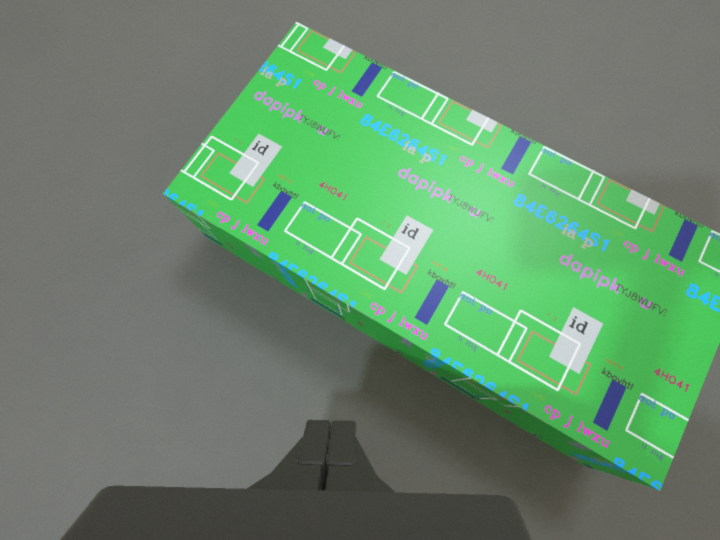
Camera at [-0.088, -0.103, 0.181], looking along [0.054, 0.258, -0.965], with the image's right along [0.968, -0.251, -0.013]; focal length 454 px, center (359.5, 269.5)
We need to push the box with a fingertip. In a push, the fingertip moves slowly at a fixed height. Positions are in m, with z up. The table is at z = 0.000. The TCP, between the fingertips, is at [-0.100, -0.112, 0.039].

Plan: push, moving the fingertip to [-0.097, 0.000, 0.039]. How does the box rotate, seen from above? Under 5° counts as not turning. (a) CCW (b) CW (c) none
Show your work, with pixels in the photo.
The push goes from [331, 436] to [268, 113].
In the photo, it goes mostly up.
The center of mass is at [440, 244]. Projected to the push's height, it's at [447, 229].
The push's line passes left of the center of mass.
Pushing up, left of the center of mass, turns it clockwise.
Answer: b

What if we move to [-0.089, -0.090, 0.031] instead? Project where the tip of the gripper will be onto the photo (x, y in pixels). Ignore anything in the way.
[352, 355]

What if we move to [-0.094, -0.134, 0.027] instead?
[369, 500]

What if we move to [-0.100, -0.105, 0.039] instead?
[326, 414]
